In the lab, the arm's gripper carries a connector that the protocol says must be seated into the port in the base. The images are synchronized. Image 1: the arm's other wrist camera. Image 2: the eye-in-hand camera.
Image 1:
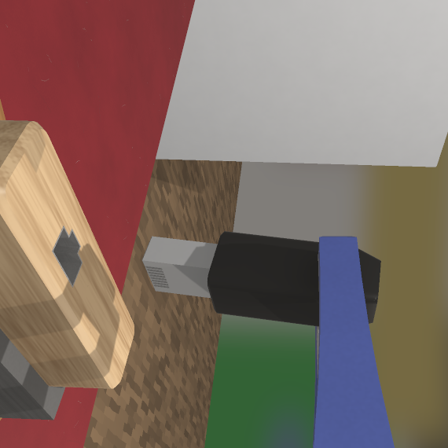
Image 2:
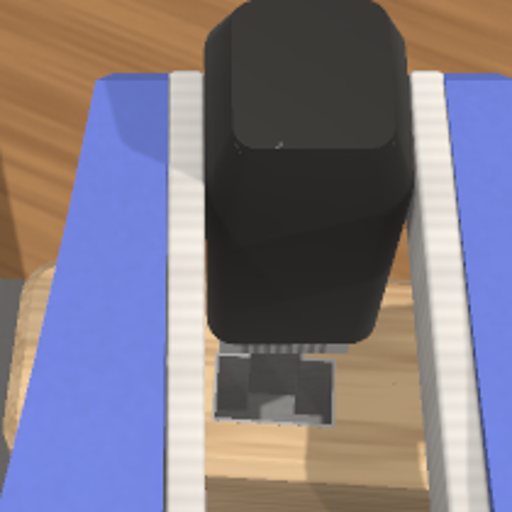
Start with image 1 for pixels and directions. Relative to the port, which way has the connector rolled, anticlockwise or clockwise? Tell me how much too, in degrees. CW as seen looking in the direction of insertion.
4 degrees anticlockwise

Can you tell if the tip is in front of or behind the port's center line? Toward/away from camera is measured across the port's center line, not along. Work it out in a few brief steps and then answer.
Image 1: tip at (152, 264), port at (68, 257)
Image 2: tip at (282, 320), port at (274, 389)
Let g be the gap along the axis, d the offset away from image 1's camera, and s the offset downward in image 1
s ≈ 0.9 mm
In image 1 it looks 17.2 mm out along the axis: 0.9 g + 0.43 d = 17.2
In image 2 it looks 0.1 mm across the axis (right is positive): 0.73 d + 0.68 s = 0.1
Solving: g = 19.4 mm, d = -0.7 mm
Answer: in front

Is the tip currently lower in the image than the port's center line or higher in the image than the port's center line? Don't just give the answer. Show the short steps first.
Tip at (152, 264), port at (68, 257)
Gap along the axis ≈ 19.4 mm
Pushed straight in, it lands at (66, 261)
Its miss has a component of 4.1 px toward the bottom of the picture
Scale that way ≈ 4.47 px/mm
Offset = 4.1 / 4.47 = 0.9 mm
Answer: lower

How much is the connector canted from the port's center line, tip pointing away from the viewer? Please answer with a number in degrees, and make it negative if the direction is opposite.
4

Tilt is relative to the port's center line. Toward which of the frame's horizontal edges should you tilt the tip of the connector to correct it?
Toward the bottom edge

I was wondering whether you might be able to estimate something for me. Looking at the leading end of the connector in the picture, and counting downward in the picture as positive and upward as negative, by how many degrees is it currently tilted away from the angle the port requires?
-5°
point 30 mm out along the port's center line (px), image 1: (201, 261)
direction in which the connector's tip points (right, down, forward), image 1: [-0.99, -0.12, 0.09]
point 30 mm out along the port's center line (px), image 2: (287, 256)
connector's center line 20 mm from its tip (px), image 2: (292, 241)
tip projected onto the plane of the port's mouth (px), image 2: (274, 400)
